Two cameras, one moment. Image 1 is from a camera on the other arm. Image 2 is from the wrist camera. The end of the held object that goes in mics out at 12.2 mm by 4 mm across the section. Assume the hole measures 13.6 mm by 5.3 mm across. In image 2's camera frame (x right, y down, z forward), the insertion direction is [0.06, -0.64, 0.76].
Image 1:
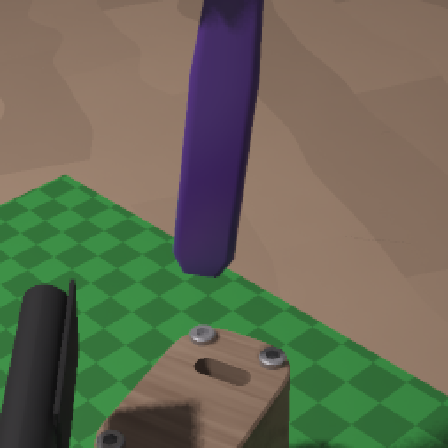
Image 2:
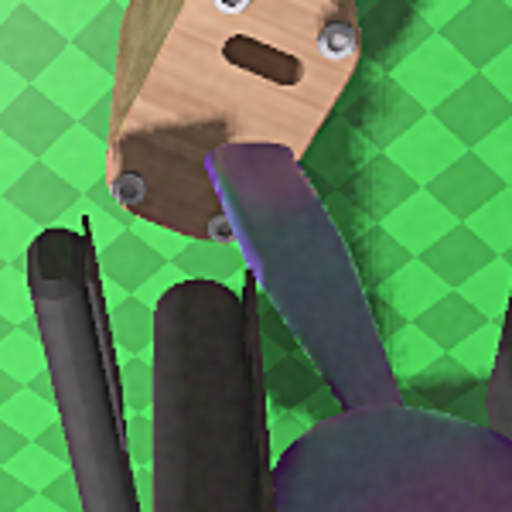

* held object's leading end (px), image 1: (201, 273)
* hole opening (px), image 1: (222, 371)
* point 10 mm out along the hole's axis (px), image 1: (220, 337)
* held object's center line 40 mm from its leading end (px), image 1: (225, 65)
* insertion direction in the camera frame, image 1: [0.11, 0.76, 0.65]
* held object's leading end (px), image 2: (244, 150)
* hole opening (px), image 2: (263, 60)
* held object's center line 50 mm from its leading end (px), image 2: (319, 298)
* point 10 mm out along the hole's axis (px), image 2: (265, 92)
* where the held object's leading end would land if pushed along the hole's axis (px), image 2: (241, 59)
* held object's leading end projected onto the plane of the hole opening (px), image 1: (207, 370)
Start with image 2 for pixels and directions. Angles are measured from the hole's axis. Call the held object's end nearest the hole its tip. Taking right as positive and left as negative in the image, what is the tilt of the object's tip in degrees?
-9°
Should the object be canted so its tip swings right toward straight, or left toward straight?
Right
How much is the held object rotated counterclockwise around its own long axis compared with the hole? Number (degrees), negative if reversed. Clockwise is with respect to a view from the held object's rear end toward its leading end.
25
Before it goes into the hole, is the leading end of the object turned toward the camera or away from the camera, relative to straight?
away
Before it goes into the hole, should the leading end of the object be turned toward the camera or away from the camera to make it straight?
toward
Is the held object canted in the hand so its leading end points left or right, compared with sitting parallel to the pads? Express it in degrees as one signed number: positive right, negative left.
-6
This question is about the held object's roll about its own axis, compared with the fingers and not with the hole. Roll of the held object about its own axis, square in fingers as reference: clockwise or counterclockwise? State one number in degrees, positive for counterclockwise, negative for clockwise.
2
